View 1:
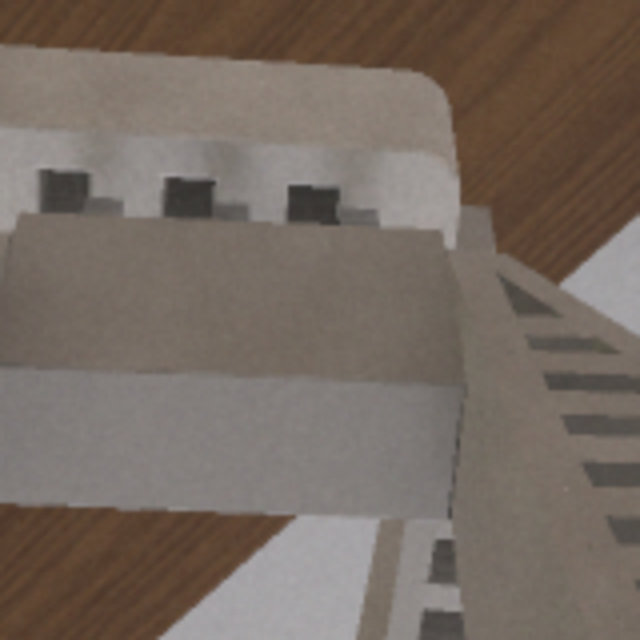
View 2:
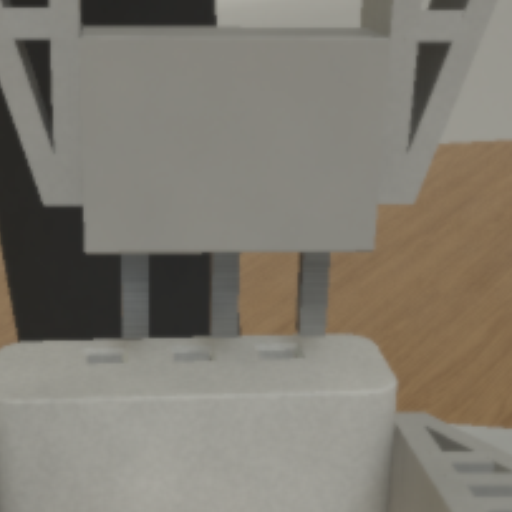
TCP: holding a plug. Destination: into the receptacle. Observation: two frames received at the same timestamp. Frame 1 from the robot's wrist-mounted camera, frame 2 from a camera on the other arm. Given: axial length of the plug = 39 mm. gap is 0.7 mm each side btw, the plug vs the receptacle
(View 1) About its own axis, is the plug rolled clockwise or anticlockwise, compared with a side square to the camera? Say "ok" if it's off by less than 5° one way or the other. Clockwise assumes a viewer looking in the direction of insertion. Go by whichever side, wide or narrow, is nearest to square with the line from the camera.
ok
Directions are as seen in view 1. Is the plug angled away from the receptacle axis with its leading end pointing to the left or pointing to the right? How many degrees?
1° left
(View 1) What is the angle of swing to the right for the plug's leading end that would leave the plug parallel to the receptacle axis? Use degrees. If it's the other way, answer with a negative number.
1
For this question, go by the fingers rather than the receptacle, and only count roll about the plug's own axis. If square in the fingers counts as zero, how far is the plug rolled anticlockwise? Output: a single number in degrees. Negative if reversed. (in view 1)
0
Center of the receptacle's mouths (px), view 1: [187, 205]
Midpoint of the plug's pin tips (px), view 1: [231, 220]
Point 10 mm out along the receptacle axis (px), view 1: [181, 253]
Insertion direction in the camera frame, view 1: [0.04, -0.53, 0.85]
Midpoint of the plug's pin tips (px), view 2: [223, 333]
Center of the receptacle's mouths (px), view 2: [192, 353]
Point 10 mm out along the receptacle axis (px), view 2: [191, 282]
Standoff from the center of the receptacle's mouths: 2.7 mm
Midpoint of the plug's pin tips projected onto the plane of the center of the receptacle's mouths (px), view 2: [223, 352]
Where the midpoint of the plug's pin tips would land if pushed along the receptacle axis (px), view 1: [232, 207]
